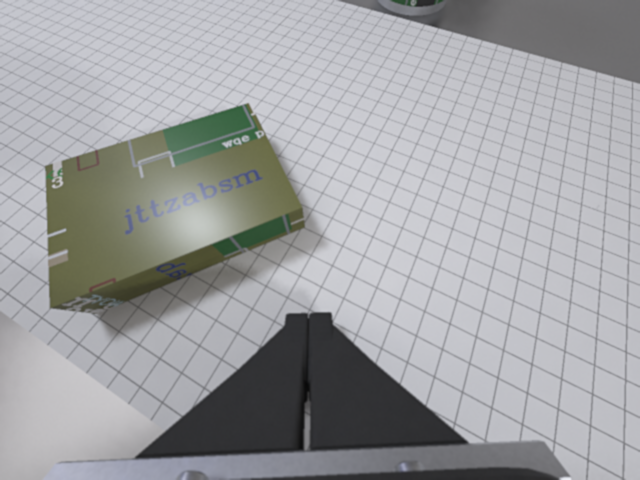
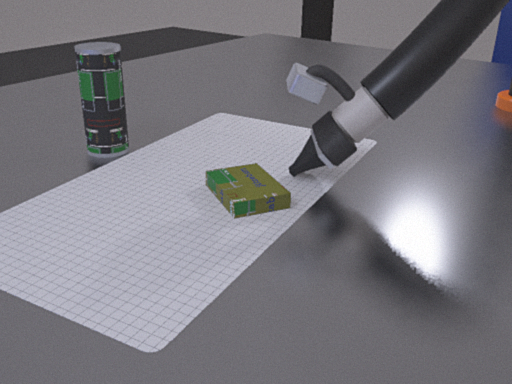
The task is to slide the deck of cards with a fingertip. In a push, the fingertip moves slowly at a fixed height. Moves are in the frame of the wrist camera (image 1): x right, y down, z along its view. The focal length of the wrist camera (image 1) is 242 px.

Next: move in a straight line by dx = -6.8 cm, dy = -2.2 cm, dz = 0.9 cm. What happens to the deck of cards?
It slides, and turns clockwise by about 20° (seen from above).

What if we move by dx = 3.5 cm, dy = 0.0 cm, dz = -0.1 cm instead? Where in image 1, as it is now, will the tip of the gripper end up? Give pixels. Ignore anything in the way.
[408, 322]

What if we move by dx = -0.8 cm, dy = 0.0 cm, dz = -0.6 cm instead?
[285, 327]

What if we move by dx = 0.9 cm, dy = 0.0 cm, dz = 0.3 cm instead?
[333, 318]

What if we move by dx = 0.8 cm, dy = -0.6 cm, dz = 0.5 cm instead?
[331, 302]
